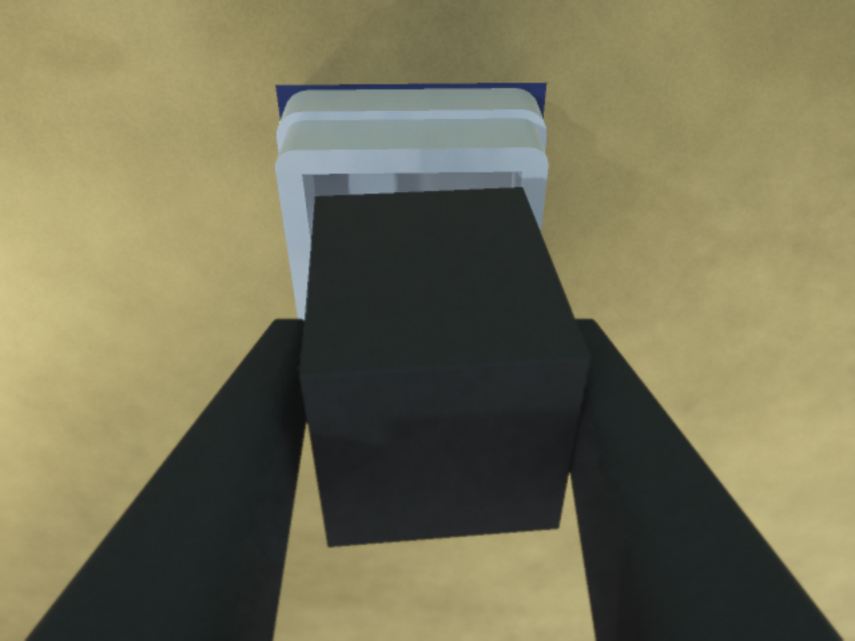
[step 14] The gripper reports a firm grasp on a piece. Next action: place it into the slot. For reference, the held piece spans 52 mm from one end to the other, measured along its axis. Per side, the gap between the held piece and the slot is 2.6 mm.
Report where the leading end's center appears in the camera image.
[421, 275]
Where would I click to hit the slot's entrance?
[414, 264]
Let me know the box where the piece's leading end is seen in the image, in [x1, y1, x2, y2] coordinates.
[315, 186, 522, 352]
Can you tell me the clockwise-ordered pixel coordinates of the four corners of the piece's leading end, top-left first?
[315, 195], [522, 186], [509, 342], [333, 352]
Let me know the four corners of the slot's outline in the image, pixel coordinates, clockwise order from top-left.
[302, 174], [522, 171], [508, 339], [323, 342]
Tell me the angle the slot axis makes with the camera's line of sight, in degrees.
34 deg
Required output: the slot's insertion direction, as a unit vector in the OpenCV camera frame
[-0.03, -0.61, 0.79]
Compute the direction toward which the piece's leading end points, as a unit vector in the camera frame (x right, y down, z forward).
[-0.09, -0.61, 0.78]
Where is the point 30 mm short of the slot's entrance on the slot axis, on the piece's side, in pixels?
[414, 349]
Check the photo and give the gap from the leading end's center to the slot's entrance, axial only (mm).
10.0 mm
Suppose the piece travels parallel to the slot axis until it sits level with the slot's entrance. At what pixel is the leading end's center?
[420, 250]
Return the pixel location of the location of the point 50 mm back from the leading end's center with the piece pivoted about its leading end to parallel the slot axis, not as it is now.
[424, 454]
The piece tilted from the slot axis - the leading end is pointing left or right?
left
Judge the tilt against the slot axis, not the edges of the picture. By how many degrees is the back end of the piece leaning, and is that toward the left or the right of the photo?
4°, toward the right.
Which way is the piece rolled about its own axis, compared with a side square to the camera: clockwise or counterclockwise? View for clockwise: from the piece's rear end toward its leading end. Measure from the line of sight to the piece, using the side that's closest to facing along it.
clockwise
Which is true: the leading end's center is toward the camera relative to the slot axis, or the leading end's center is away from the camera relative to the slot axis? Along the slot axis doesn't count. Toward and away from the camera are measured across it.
toward
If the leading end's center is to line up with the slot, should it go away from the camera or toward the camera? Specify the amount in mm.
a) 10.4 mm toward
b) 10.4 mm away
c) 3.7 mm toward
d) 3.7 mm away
d
